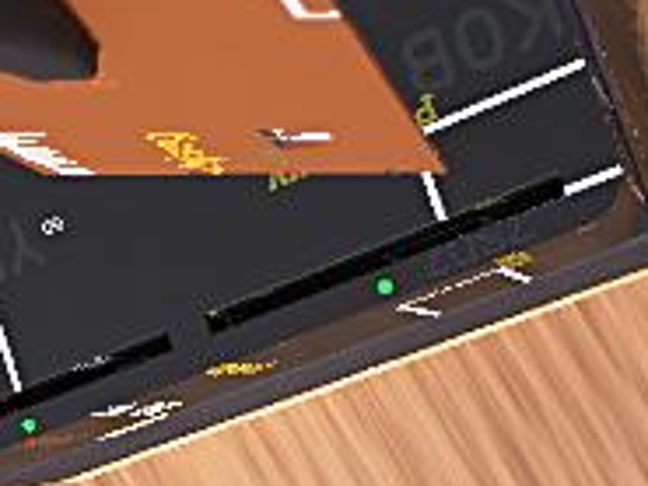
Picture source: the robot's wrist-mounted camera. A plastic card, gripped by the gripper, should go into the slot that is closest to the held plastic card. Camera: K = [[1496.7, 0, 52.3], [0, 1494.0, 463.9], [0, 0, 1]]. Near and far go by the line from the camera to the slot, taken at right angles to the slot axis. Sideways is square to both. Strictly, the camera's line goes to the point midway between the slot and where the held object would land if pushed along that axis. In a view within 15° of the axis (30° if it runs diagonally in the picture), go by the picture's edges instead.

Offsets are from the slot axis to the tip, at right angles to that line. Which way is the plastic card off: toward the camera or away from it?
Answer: Away from the camera, 12.7 mm.
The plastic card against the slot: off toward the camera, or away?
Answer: away
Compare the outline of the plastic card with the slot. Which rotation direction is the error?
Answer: Clockwise
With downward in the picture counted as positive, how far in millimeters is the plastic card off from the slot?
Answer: -5.0 mm
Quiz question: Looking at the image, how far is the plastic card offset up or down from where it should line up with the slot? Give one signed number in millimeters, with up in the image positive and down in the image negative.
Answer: +5.0 mm
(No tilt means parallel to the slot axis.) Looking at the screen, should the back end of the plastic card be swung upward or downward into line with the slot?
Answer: downward
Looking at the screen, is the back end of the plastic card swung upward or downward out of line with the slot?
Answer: upward
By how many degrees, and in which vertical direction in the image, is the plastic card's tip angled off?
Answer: 5° down
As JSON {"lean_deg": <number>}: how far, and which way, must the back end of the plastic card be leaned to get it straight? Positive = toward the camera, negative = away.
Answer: {"lean_deg": -2}
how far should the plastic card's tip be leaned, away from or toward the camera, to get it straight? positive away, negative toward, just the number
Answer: -2°
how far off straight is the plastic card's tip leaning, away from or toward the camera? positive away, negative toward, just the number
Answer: +2°
